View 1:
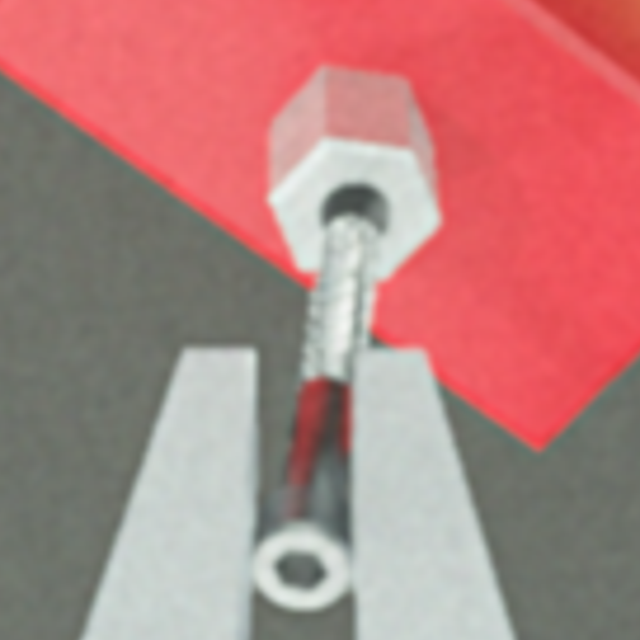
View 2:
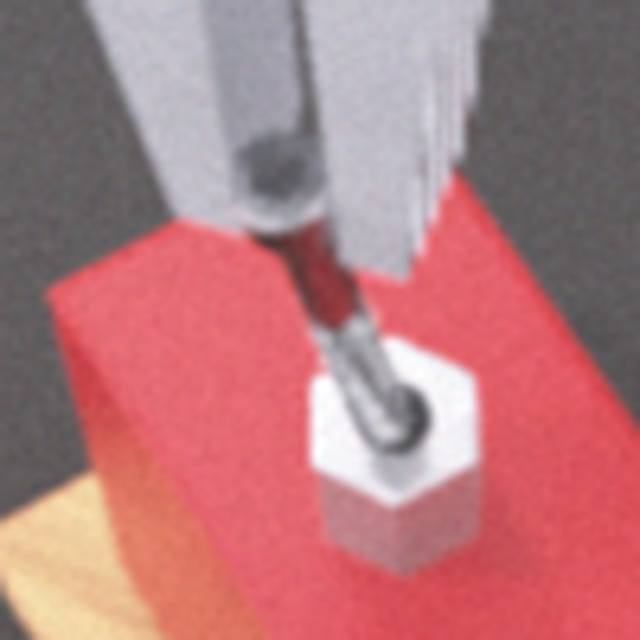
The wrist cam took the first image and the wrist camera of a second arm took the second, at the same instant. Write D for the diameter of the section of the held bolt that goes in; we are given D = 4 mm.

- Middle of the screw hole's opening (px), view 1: (355, 214)
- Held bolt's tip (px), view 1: (351, 241)
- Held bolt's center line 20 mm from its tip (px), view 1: (322, 431)
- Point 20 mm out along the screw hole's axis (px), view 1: (363, 379)
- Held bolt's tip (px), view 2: (382, 419)
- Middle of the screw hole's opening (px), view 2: (394, 417)
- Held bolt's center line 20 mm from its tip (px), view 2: (321, 276)
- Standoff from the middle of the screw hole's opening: 2 mm
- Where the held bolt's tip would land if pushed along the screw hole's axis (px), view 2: (383, 431)
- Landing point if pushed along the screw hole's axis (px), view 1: (351, 228)

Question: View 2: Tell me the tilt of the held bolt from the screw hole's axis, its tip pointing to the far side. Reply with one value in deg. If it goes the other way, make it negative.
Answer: 1.3

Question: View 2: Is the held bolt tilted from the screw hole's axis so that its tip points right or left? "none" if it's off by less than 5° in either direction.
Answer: Right

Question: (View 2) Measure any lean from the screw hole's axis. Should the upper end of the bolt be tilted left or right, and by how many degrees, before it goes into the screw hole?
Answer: Right, 7.7 degrees

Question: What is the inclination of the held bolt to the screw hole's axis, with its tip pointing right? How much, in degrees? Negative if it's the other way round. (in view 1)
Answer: 6.7

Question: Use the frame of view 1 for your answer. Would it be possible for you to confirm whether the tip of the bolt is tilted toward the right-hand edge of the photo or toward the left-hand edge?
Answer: It is tilted toward the right-hand edge.
